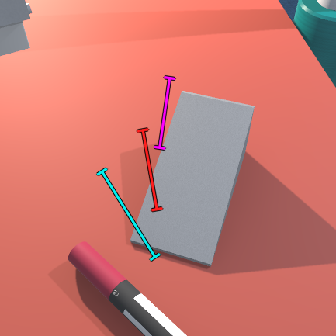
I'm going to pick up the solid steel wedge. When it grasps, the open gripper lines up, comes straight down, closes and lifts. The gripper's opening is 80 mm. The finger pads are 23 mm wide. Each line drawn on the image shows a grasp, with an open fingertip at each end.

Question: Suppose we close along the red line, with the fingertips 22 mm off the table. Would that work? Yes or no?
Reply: No
